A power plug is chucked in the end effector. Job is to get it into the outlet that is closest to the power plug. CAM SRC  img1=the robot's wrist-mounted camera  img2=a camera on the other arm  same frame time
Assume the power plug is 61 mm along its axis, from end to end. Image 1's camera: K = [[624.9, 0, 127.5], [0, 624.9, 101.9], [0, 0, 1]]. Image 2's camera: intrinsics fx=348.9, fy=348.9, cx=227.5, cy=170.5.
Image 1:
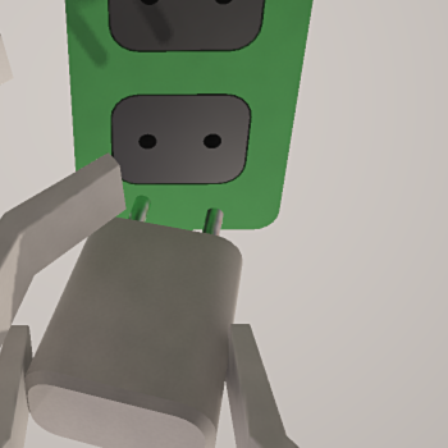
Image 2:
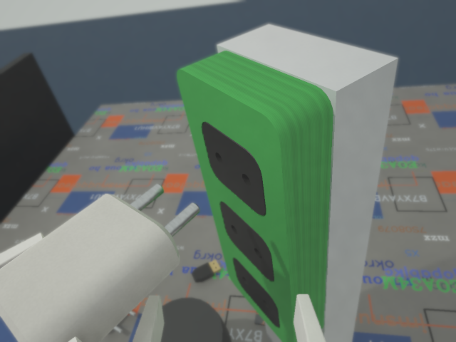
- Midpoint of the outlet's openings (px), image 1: [180, 141]
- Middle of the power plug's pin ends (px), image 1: [178, 206]
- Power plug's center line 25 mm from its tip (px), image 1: [157, 278]
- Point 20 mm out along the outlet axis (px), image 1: [185, 184]
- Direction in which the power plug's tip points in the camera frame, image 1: [0.26, -0.52, 0.81]
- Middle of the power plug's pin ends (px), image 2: [177, 197]
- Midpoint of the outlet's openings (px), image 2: [232, 168]
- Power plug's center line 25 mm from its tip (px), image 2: [123, 242]
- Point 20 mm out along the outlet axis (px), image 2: [189, 192]
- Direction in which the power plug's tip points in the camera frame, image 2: [0.64, -0.55, 0.54]
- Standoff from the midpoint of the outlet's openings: 25.4 mm
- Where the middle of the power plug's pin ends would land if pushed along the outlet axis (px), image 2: [234, 165]
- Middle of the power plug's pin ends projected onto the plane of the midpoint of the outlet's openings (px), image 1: [172, 149]
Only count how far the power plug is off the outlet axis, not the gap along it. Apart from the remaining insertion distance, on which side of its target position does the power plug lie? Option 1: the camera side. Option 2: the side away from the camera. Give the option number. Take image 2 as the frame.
1
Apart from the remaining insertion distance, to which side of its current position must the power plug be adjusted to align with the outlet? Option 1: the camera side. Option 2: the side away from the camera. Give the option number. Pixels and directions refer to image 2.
2
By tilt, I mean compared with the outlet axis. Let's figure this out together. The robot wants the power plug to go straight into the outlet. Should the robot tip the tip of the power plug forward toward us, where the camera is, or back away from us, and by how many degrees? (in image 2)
Forward toward us, 12 degrees.
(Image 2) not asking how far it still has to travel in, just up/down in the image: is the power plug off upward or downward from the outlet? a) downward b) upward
b
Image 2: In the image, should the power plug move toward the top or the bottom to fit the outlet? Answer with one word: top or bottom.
bottom
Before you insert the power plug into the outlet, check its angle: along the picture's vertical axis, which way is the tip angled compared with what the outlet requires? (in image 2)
Up
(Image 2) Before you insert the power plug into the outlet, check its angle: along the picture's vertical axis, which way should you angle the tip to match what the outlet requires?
Down
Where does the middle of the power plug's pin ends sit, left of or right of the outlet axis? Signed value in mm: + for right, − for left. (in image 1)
-2.4
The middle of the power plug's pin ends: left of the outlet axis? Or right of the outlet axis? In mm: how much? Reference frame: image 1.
2.4 mm left
